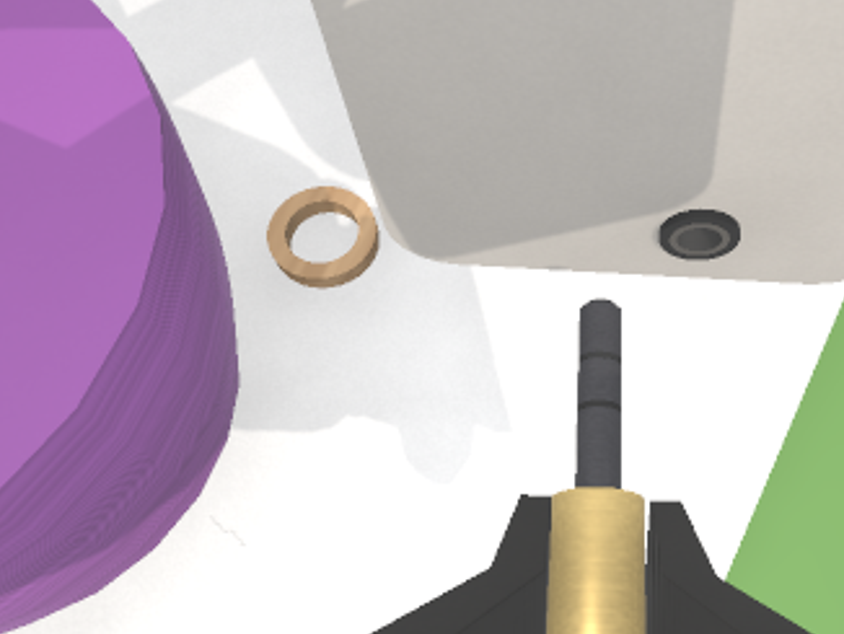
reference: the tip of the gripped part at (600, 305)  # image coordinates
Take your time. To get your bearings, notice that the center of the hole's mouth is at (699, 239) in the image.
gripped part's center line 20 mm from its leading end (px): (598, 430)
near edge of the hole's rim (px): (700, 227)
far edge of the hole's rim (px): (698, 251)
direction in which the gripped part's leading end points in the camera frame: [0.02, -0.93, 0.38]
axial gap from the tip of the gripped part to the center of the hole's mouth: 8.6 mm
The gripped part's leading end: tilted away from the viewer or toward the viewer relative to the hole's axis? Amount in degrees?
0.4 deg away
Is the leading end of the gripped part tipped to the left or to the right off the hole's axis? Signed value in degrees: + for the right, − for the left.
-1.0
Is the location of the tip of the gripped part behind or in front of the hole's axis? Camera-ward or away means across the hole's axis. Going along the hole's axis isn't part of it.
behind
